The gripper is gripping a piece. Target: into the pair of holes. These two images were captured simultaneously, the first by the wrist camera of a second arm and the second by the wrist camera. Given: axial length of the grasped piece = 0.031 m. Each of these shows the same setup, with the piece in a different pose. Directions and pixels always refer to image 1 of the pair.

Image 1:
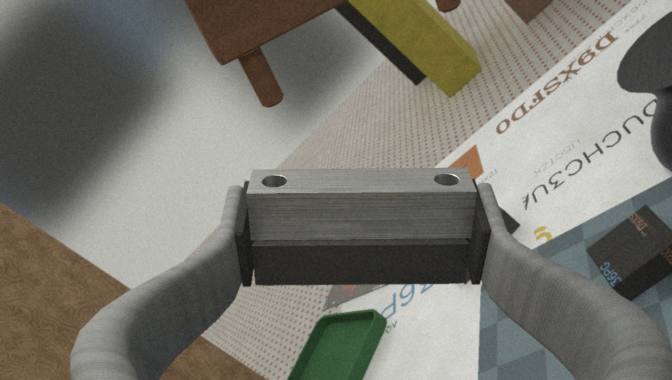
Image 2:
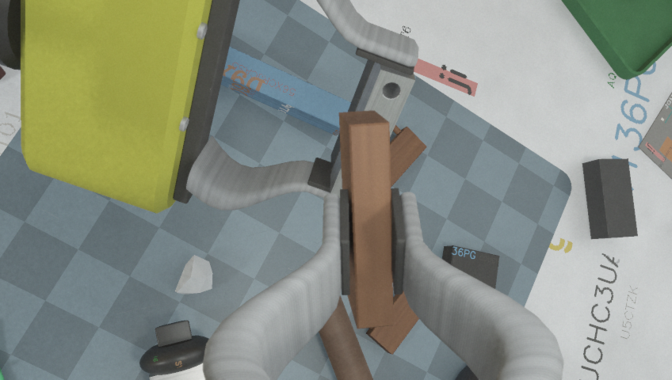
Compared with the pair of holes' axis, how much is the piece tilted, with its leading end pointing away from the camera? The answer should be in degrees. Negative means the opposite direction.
1

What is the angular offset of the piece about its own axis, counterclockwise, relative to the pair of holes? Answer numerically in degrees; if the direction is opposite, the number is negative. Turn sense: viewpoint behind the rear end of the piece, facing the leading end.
20

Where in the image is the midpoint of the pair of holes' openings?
[360, 180]

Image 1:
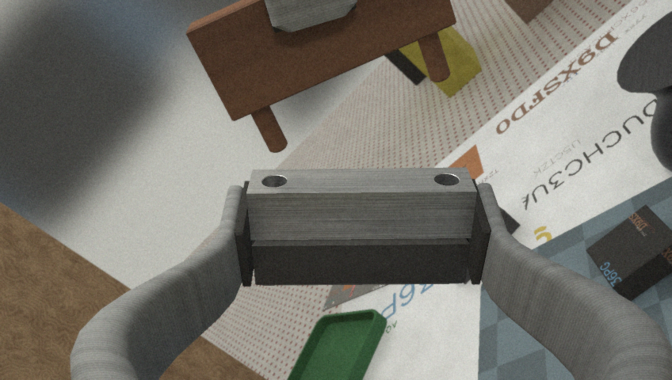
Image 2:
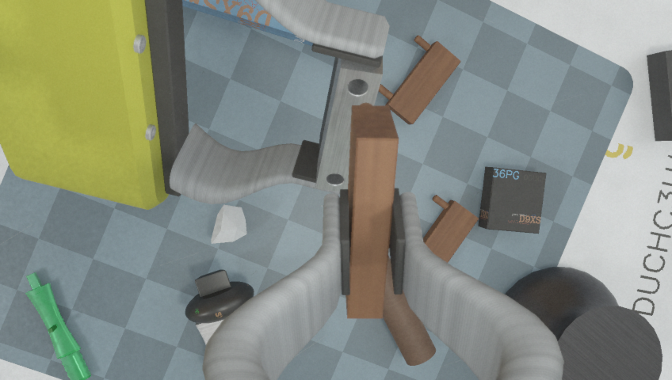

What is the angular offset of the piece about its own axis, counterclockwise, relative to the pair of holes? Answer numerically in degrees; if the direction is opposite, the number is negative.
8

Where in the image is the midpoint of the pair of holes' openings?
[360, 180]

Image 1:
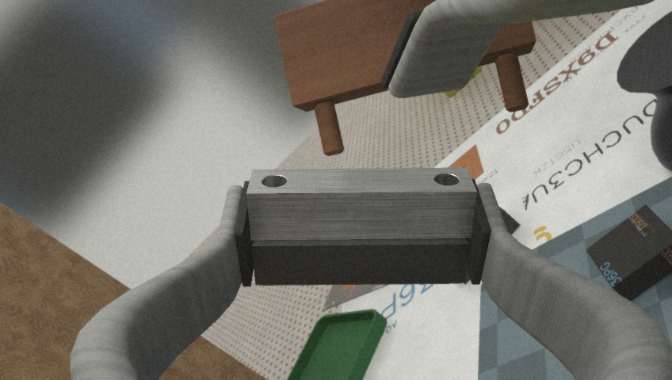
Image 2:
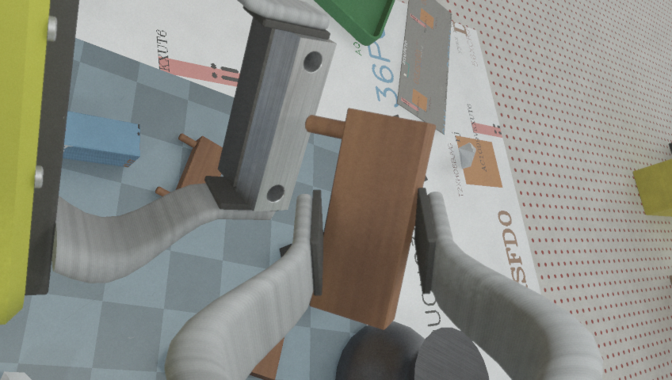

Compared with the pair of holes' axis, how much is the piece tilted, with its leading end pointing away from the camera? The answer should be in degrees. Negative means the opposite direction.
-31

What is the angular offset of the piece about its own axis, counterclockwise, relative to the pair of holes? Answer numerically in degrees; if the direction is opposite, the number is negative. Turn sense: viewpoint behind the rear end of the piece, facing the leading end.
-10

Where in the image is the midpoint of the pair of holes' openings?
[360, 180]

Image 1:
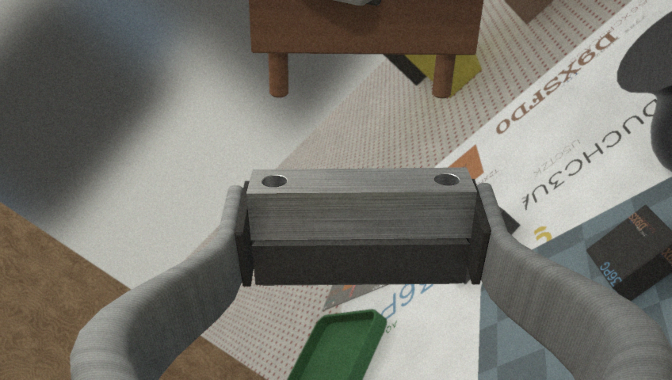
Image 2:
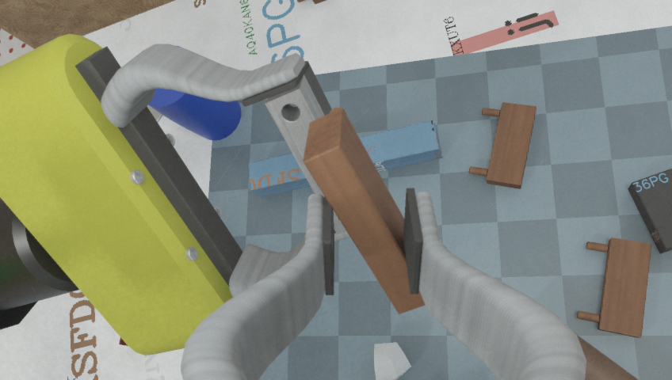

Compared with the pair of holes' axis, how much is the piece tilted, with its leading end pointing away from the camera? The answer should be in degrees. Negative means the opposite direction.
-1

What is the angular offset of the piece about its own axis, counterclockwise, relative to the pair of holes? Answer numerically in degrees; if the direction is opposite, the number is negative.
3

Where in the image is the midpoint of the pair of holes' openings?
[360, 180]

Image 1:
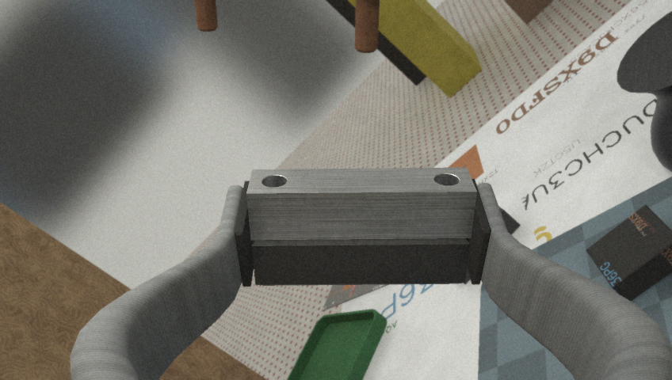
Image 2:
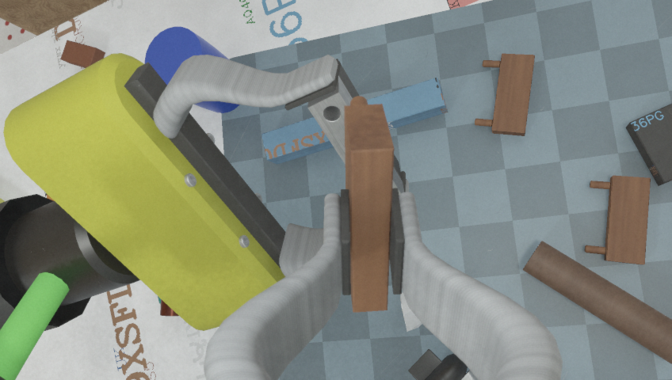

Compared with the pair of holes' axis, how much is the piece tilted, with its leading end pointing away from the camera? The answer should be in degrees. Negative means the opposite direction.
-3

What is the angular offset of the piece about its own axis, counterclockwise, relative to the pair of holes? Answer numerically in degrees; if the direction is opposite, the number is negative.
-27

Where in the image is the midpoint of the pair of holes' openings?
[360, 180]
